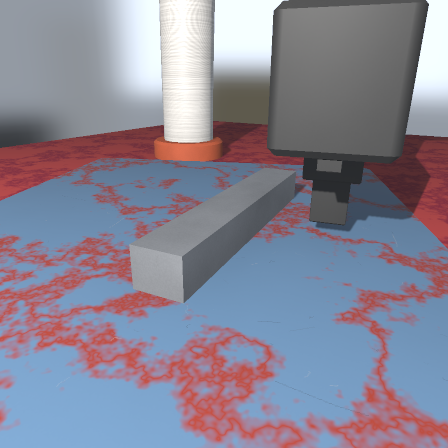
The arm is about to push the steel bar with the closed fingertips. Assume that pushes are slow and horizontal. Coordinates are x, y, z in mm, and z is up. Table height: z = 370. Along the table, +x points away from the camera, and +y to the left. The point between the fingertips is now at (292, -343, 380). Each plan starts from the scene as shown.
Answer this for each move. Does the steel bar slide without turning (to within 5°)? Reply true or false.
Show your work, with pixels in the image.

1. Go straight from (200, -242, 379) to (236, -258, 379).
Center of mass: (236, 214)
Path: (131, 305) to (181, 264)
The line of the push goes through the center of mass.
That leaves almost no lever to turn it.
Answer: true

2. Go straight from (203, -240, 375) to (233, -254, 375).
Center of mass: (236, 214)
Path: (129, 307) to (173, 272)
The line of the push goes through the center of mass.
That leaves almost no lever to turn it.
Answer: true

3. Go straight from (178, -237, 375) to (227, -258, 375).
Center of mass: (236, 214)
Path: (104, 350) to (181, 280)
Looking along the push, its line passes 3 mm right of the center of mass.
That leaves almost no lever to turn it.
Answer: true
